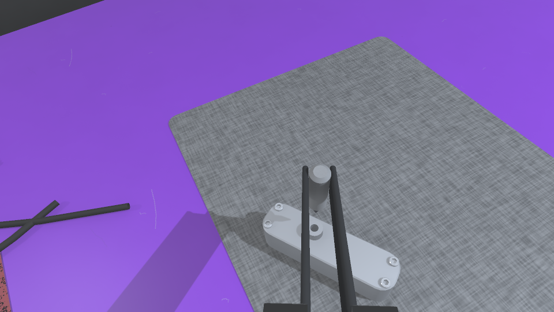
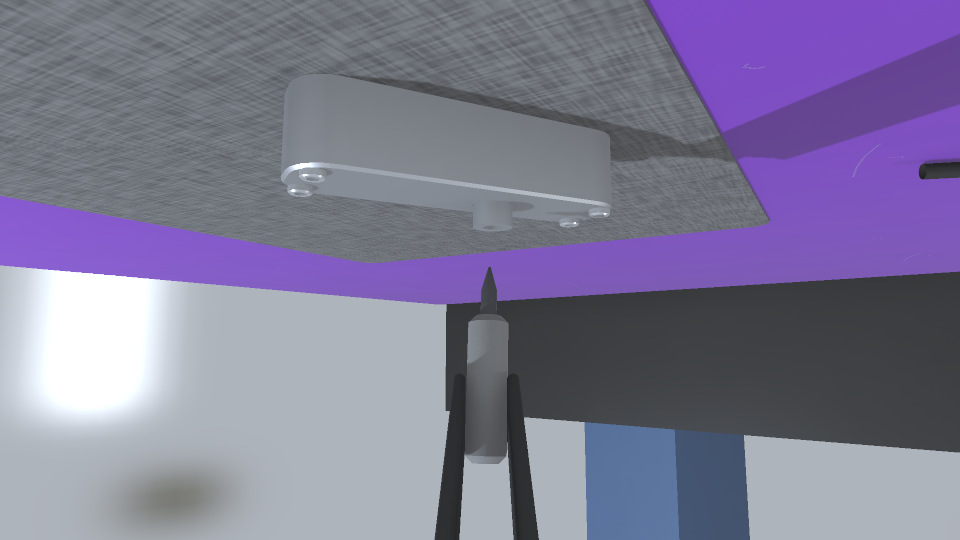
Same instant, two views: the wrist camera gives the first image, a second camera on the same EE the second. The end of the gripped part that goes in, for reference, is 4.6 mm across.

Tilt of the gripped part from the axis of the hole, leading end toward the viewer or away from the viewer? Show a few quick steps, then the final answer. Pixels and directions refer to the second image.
If it were straight, the gripped part would be seen about 82° from end-on
It's seen about 75° from end-on
Its tail end leans 82 - 75 = 7° toward the viewer, so its leading end points away from the viewer
So: Away

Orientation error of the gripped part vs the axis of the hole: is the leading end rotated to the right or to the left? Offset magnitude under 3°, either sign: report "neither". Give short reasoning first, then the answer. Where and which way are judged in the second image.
Leading end at (489, 267)
50 mm back along its center line: (485, 448)
If it were straight, that would be at (489, 446)
The difference has a component of 4.1 px to the left
At about 3.69 px/mm, that's 4.1 / 3.69 = 1.1 mm
Its tail end leans asin(1.1 / 50) = 1° that way, so its leading end points to the right
So: neither

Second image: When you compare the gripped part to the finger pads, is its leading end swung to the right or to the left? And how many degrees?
1° right

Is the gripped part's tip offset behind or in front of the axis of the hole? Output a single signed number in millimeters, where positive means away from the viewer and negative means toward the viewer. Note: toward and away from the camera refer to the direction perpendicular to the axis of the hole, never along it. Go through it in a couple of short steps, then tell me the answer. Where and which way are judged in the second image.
The second image: leading end at (489, 267), hole at (492, 227)
The first image: leading end at (315, 212), hole at (314, 227)
Let g be the gap along the axis, d the offset away from the second image's camera, and s the offset to the right in the second image
s ≈ -0.9 mm
In the second image it looks 11.3 mm out along the axis: 0.98 g + 0.2 d = 11.3
In the first image it looks 9.6 mm out along the axis: 0.46 g + 0.89 d - 0.05 s = 9.6
Solving: g = 10.4 mm, d = 5.3 mm
So: 5.3

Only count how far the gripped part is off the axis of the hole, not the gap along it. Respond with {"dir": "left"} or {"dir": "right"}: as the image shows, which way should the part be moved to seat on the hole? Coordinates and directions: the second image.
{"dir": "right"}
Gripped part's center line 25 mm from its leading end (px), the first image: (317, 195)
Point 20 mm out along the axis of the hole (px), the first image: (314, 212)
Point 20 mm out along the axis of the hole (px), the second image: (492, 298)
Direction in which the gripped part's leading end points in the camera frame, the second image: [0.02, -0.96, 0.27]
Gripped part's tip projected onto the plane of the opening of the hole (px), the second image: (489, 231)
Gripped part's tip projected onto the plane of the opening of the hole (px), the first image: (315, 220)
